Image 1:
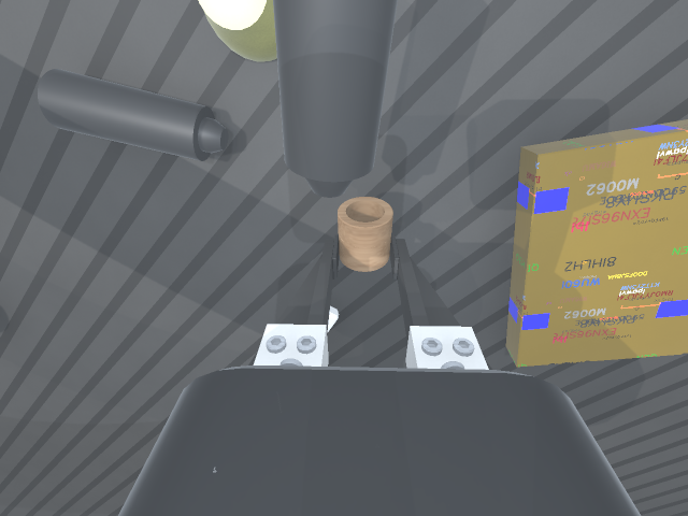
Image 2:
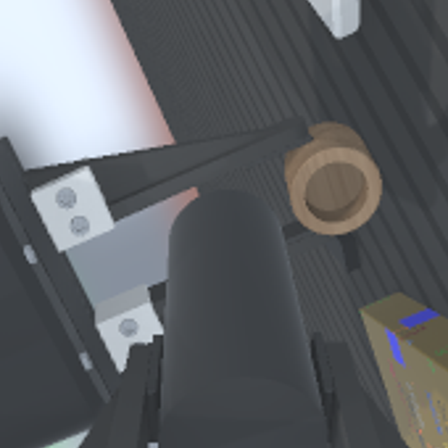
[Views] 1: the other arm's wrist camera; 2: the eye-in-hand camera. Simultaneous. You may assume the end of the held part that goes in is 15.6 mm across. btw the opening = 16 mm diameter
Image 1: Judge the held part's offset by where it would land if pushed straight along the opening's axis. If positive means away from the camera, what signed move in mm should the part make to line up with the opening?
+26 mm

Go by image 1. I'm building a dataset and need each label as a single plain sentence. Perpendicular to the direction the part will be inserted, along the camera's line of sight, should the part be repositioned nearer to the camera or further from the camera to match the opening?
It should be repositioned further from the camera.

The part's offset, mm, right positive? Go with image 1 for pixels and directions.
-13 mm

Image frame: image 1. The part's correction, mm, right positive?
13 mm

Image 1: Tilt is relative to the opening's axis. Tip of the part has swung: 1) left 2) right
1

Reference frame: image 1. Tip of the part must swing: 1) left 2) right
2
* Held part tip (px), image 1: (328, 188)
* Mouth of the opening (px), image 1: (365, 210)
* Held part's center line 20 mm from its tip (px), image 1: (331, 120)
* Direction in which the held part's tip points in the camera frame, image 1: [-0.06, 0.74, 0.67]
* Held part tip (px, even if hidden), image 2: (223, 224)
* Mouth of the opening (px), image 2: (336, 193)
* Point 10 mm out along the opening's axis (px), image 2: (341, 206)
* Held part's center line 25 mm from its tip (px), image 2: (228, 279)
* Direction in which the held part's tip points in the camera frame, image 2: [0.03, -0.62, 0.79]
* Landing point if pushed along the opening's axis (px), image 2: (223, 187)
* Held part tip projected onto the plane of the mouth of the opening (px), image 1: (332, 253)
